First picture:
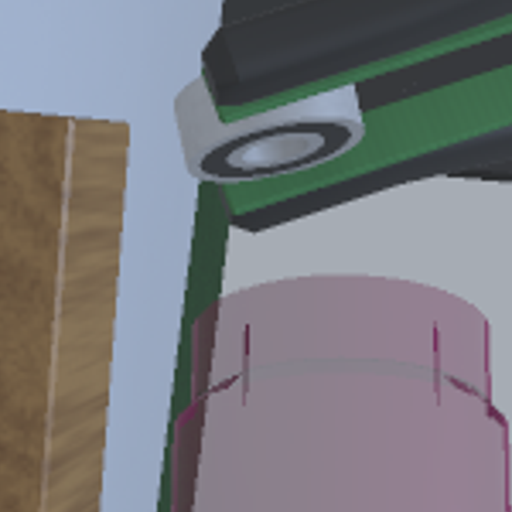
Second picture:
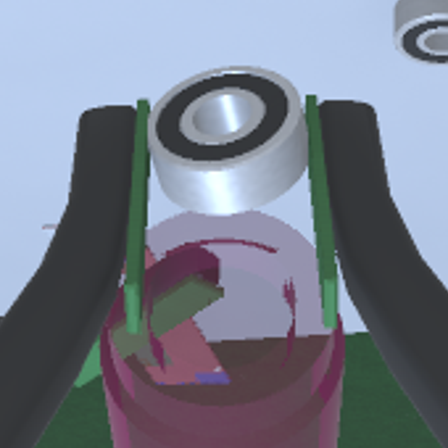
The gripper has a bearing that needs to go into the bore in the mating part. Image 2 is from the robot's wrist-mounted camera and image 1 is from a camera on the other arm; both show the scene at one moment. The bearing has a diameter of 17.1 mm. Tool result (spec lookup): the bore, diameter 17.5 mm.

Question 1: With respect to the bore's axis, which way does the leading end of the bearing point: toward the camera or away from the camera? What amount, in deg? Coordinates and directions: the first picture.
away, 11°
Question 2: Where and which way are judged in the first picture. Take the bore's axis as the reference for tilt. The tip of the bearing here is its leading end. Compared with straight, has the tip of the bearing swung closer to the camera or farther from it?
farther
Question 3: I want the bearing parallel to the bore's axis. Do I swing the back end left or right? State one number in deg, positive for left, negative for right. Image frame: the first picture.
-13
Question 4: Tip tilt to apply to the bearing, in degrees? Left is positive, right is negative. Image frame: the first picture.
+13°
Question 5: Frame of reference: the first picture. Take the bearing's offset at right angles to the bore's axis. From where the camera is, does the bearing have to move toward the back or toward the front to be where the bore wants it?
front
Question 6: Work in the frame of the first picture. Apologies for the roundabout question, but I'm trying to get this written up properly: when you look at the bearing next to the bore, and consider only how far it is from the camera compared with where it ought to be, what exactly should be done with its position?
Move it closer to the camera
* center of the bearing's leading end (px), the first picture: [275, 150]
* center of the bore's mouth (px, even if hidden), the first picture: [341, 335]
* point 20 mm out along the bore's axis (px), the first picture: [341, 136]
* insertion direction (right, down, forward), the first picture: [0.00, 0.95, -0.31]
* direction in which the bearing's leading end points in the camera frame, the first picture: [0.22, 0.97, -0.13]
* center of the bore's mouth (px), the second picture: [220, 301]
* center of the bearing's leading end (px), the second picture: [234, 159]
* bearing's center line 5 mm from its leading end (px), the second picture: [224, 125]
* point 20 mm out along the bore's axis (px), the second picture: [217, 204]
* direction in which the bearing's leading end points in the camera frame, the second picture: [0.19, 0.78, 0.60]
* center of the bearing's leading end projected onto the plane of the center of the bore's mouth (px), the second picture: [236, 256]
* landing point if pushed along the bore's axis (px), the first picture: [273, 343]
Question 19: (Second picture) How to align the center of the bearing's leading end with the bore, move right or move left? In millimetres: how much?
left, 2 mm
